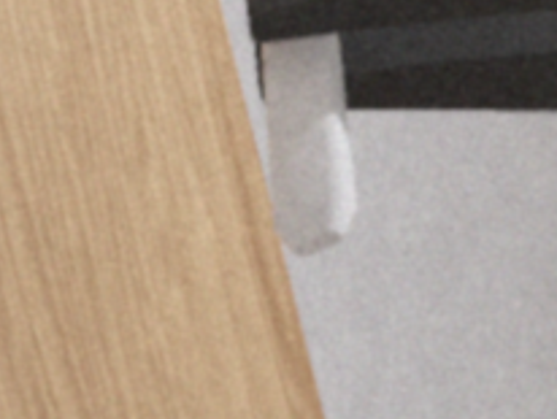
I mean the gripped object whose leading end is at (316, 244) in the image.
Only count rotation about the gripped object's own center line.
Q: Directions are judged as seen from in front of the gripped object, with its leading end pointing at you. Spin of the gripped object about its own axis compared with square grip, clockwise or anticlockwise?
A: anticlockwise
